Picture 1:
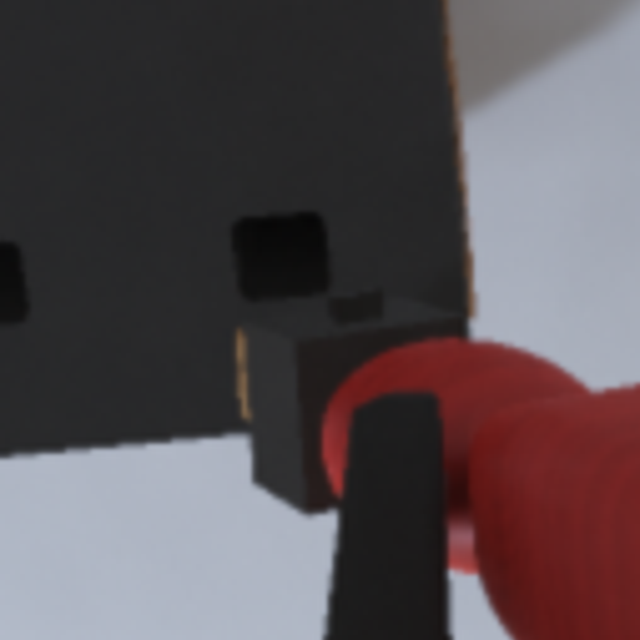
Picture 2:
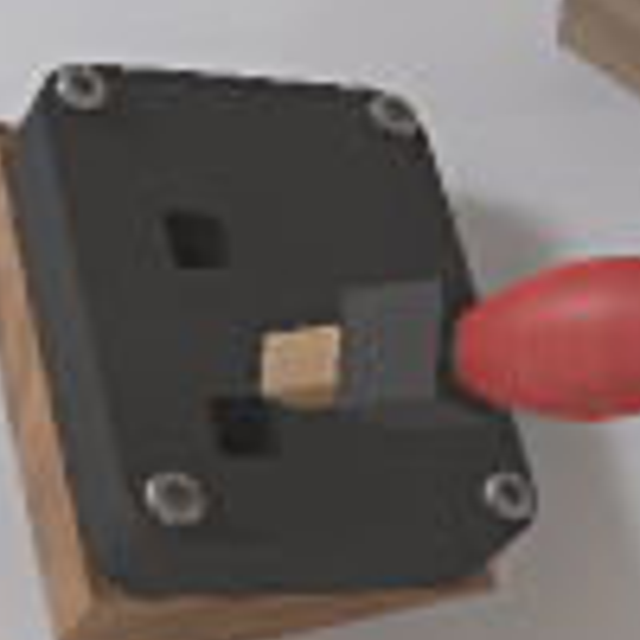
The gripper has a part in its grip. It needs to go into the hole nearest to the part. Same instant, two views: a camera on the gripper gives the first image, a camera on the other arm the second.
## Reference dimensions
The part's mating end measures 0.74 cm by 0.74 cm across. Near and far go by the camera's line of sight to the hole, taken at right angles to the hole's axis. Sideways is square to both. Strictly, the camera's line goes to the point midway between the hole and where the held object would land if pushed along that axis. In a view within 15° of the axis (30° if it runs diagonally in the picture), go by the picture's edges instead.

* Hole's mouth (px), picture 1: (281, 256)
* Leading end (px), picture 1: (280, 367)
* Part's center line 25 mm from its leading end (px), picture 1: (381, 412)
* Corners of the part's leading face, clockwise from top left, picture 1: (234, 326), (319, 314), (326, 407), (240, 420)
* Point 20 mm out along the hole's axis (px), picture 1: (271, 398)
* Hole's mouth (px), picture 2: (245, 426)
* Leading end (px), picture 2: (281, 371)
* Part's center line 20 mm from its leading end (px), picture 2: (423, 356)
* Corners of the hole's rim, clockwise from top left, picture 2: (206, 395), (268, 396), (283, 456), (221, 456)
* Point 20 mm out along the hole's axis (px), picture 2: (316, 341)
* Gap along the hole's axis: 0.014 m
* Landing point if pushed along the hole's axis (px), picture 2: (234, 428)
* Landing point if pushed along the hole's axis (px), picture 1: (287, 272)
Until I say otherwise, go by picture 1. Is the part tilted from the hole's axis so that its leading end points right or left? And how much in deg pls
Left, 18°
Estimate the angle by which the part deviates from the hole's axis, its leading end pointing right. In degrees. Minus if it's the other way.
-18
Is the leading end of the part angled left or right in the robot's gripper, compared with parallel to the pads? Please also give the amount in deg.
Left, 20°
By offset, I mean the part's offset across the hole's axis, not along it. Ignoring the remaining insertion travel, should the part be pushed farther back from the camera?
No.
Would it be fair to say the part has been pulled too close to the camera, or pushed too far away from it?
pushed
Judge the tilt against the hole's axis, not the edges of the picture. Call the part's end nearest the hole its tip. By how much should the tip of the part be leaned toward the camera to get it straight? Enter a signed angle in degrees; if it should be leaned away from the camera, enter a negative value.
29°
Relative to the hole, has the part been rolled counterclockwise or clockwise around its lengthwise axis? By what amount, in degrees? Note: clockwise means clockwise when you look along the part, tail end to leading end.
Clockwise, 6°
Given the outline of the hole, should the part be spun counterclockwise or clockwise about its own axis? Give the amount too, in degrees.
Counterclockwise, 6°
